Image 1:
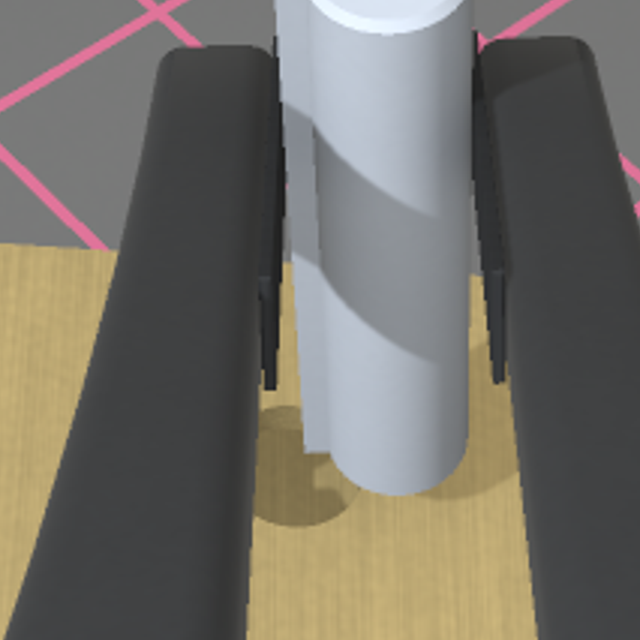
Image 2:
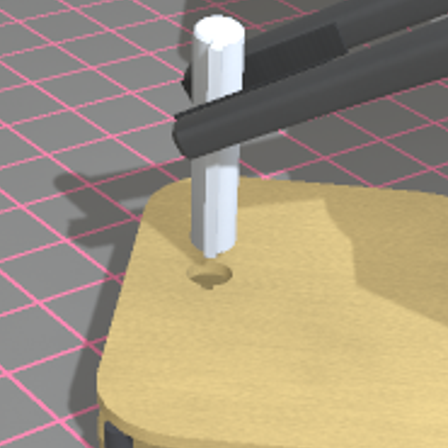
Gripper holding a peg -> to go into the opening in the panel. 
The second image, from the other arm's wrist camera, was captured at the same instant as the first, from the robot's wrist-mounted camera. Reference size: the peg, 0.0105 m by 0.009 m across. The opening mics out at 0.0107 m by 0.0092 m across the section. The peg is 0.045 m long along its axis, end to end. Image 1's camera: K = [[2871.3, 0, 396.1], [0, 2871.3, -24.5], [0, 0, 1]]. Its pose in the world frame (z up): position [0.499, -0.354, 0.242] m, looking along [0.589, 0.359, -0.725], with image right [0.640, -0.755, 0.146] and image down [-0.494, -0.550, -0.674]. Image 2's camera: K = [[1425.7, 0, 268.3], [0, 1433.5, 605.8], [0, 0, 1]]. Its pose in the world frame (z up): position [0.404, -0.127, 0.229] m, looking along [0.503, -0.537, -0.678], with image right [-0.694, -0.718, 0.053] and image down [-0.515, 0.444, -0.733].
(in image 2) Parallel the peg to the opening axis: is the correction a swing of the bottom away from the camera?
No

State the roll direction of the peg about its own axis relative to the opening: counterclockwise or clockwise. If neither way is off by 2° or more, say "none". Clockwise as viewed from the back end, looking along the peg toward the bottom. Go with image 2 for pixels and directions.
none

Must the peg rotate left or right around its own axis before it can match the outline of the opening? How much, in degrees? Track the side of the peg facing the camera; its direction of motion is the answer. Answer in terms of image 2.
0°

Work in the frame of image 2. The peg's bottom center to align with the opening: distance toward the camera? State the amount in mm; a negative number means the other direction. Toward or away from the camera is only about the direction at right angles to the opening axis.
6.3

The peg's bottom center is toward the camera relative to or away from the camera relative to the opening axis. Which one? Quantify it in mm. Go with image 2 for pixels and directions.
6.3 mm away
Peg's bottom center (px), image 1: (397, 439)
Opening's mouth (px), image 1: (292, 465)
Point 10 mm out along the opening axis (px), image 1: (312, 377)
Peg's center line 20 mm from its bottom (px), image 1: (393, 252)
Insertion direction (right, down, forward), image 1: [-0.15, 0.67, 0.72]
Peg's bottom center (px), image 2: (213, 240)
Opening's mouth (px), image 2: (209, 273)
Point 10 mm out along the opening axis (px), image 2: (210, 227)
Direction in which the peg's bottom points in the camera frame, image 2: [-0.05, 0.62, 0.79]
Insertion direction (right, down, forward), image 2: [-0.05, 0.73, 0.68]
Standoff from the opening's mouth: 3.7 mm
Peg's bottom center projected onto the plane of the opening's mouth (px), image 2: (212, 257)
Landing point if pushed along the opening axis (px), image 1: (389, 470)

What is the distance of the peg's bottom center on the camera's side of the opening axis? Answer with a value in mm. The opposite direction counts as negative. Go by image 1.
-1.4

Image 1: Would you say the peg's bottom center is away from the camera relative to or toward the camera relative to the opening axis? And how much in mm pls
1.4 mm away
